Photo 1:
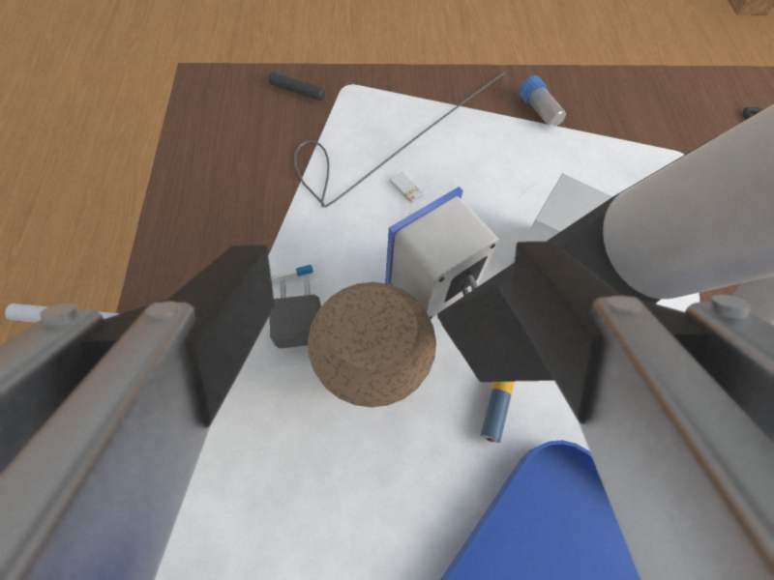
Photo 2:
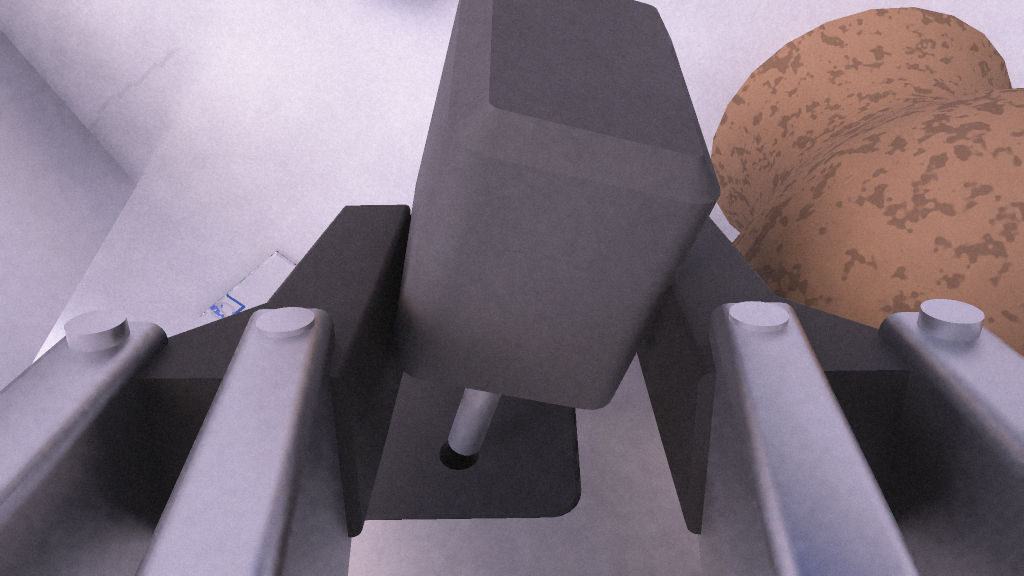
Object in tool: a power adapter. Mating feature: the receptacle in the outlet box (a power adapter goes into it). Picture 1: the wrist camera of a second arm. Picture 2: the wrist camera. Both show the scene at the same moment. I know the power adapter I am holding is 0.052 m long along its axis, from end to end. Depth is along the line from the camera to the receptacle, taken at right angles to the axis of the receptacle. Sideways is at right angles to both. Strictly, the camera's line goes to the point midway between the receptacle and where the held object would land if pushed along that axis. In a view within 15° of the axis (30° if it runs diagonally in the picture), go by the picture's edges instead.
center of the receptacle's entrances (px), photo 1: (465, 280)
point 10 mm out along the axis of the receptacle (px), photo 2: (457, 348)
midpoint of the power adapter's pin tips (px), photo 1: (466, 283)

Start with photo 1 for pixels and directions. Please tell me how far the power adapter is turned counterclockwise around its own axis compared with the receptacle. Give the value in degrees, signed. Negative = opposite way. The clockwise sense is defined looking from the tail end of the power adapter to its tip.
0
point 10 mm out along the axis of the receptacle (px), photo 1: (474, 290)

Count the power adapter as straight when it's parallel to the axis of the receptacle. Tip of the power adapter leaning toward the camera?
No

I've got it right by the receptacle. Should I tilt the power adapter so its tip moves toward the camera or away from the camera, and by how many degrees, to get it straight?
Tip toward the camera, 7°
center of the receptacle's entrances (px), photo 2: (462, 398)
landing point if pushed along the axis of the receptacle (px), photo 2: (467, 400)
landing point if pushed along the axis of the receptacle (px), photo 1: (464, 280)
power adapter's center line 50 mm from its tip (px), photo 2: (581, 62)
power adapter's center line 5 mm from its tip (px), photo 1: (469, 289)
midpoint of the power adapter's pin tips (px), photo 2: (466, 388)

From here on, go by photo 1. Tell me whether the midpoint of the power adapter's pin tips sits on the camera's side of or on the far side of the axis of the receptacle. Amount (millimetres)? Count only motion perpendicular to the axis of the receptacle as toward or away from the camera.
camera's side, 1 mm
